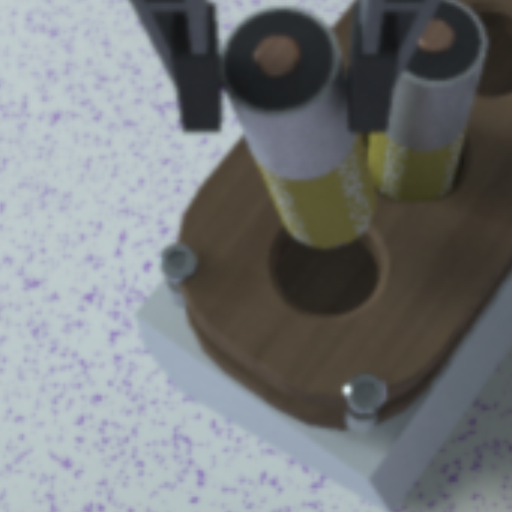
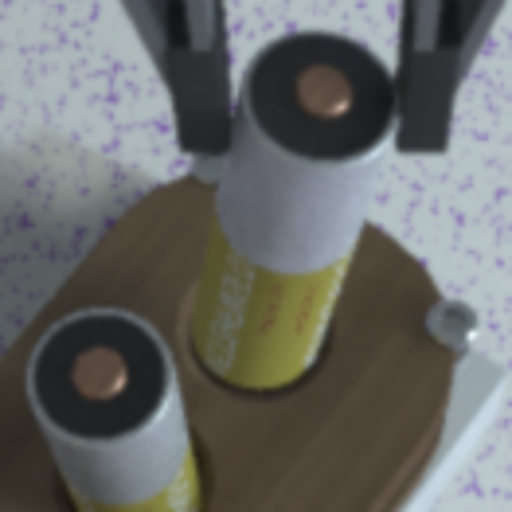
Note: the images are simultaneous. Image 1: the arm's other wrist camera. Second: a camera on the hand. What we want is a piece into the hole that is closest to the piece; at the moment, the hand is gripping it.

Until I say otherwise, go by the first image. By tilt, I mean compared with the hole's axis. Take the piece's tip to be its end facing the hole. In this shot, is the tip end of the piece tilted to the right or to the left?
It's tilted to the right.

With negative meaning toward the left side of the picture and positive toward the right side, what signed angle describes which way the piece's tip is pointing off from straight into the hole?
+8°

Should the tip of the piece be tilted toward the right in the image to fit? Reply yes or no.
no

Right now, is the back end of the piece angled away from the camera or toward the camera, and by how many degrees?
Toward the camera, 4 degrees

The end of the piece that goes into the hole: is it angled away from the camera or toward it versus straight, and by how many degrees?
Away from the camera, 4°

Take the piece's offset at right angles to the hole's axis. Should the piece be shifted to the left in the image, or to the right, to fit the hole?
It should be shifted to the right.

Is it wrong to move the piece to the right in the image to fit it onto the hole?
No

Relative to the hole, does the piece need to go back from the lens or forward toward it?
Forward toward the lens, 4.8 mm.

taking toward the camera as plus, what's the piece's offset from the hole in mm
-4.8 mm
